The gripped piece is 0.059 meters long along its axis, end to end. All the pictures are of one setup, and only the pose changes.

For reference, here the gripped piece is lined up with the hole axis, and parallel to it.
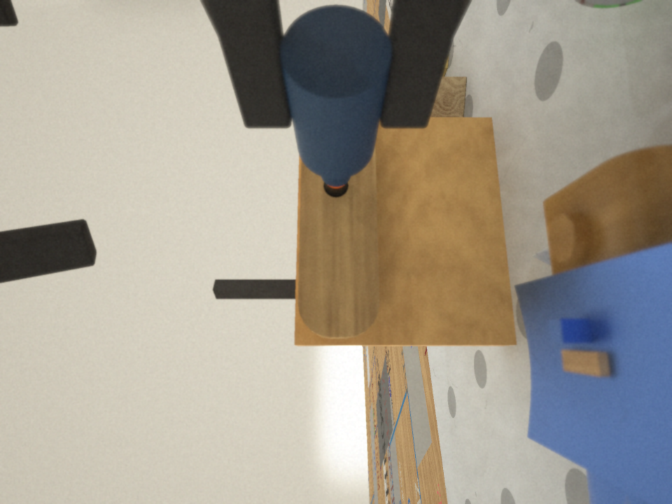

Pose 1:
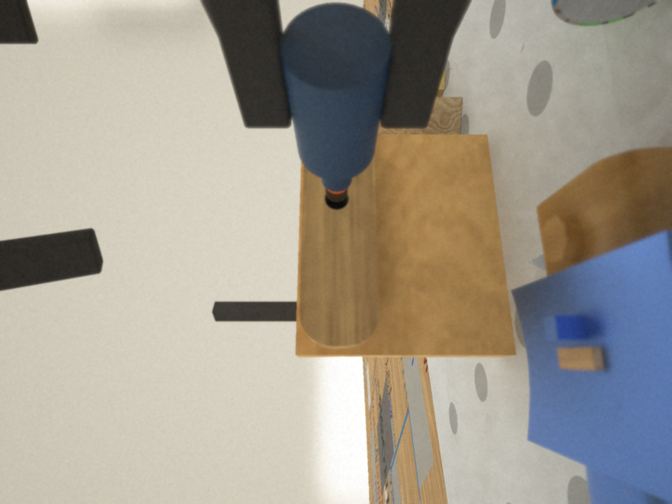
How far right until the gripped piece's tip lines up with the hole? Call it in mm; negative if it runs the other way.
0.0
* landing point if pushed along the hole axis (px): (336, 198)
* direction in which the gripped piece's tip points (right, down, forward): [0.01, 0.31, 0.95]

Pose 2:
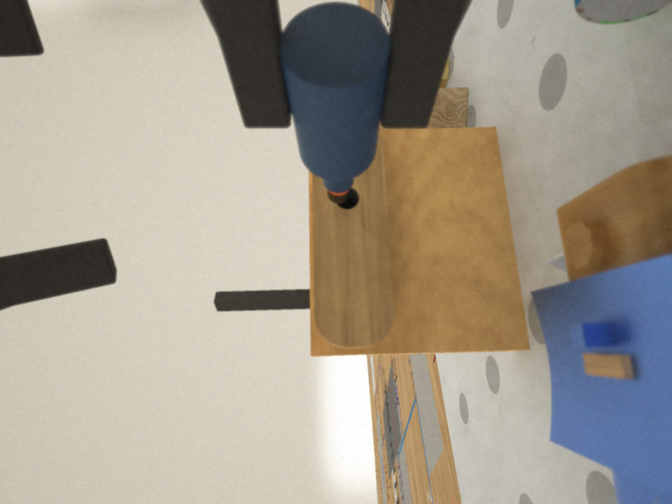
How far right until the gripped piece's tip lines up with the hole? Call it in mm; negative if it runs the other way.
2.7
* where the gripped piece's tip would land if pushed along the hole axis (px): (338, 198)
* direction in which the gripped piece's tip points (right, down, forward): [0.02, 0.32, 0.95]

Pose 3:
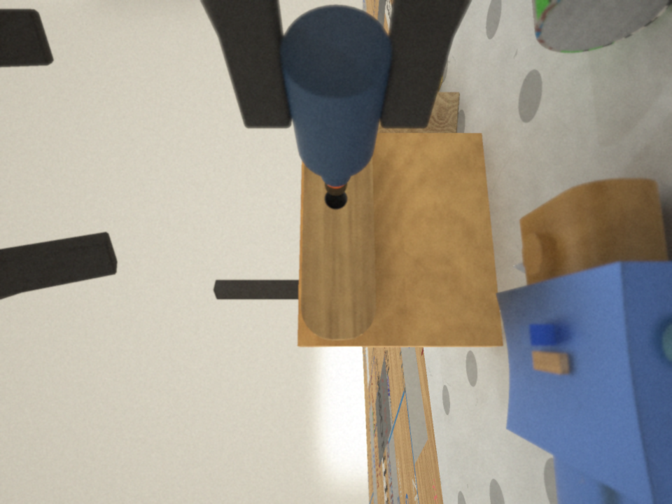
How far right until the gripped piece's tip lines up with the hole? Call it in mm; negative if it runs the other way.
0.0
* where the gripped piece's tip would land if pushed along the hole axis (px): (336, 198)
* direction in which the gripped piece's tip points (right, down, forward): [0.00, 0.25, 0.97]
